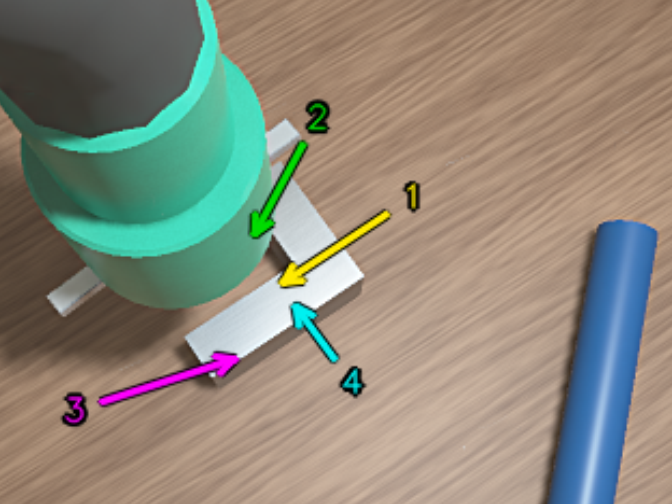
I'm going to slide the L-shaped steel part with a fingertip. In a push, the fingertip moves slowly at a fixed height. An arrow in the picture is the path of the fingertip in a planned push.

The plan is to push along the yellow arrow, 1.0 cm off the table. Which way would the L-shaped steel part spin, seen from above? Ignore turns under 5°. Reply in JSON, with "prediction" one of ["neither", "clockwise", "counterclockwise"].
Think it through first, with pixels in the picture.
The push goes from (386, 214) to (283, 282).
In the picture, it goes mostly left.
The center of mass is at (280, 281). Projected to the push's height, it's at (281, 285).
The push's line passes through the center of mass.
Pushing left, through the center of mass, slides it with almost no turn.
Answer: {"prediction": "neither"}
